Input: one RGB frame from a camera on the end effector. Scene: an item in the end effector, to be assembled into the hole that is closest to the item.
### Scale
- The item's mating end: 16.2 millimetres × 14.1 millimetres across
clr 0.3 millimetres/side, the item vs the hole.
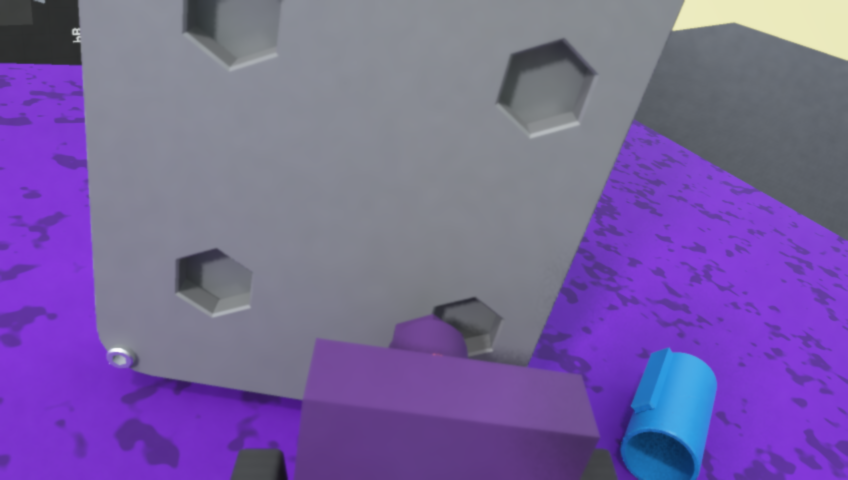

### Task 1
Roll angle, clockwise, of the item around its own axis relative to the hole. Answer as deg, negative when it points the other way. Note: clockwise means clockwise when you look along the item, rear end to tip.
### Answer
-3
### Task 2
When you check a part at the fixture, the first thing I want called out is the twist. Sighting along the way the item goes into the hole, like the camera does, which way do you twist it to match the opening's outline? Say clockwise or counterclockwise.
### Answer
clockwise
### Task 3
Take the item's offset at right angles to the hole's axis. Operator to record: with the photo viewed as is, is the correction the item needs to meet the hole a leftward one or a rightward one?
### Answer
Rightward
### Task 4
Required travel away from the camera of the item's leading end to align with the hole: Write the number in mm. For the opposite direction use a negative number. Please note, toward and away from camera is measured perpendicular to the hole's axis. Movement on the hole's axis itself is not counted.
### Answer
+1.5
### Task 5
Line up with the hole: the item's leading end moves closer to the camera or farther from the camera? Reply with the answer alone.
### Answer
Farther
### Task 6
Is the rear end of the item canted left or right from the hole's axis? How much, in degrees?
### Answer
0°
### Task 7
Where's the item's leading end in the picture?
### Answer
[425, 342]
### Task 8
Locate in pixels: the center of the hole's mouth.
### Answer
[464, 329]
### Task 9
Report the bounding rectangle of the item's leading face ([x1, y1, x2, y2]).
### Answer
[391, 315, 459, 368]
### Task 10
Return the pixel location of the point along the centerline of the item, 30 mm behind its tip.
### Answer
[426, 461]
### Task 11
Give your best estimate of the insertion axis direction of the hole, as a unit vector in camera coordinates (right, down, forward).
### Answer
[0.00, -0.53, 0.85]
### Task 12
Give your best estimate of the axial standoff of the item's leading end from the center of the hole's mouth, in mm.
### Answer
5.5 mm
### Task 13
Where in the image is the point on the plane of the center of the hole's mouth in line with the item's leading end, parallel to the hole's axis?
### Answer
[425, 325]
